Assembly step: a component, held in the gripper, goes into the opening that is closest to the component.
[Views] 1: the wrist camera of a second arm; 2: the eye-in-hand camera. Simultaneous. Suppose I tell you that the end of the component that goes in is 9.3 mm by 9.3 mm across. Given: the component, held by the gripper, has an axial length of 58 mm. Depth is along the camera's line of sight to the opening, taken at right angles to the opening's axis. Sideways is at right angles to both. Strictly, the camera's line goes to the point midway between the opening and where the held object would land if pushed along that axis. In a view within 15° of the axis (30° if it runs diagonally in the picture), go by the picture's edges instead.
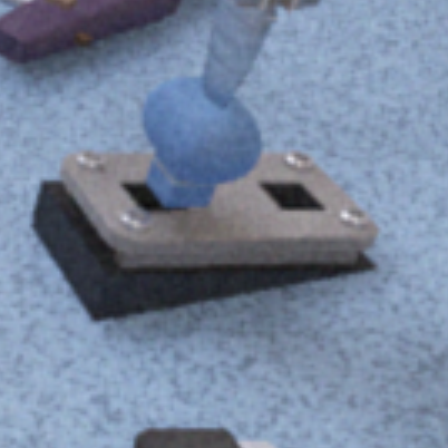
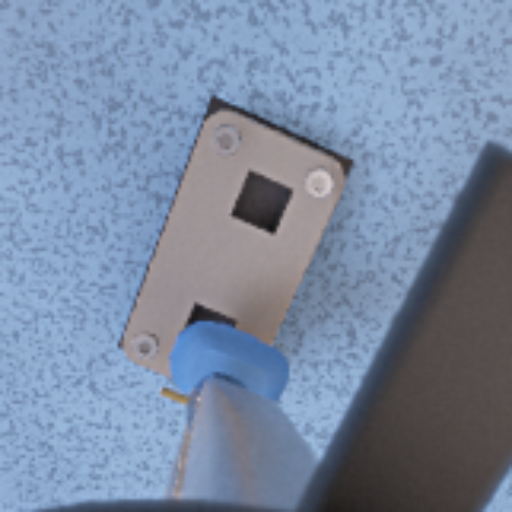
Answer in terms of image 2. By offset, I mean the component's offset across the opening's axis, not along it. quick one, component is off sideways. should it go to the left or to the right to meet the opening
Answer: to the left

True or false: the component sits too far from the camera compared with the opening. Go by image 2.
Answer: True

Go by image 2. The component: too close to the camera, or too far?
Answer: Too far
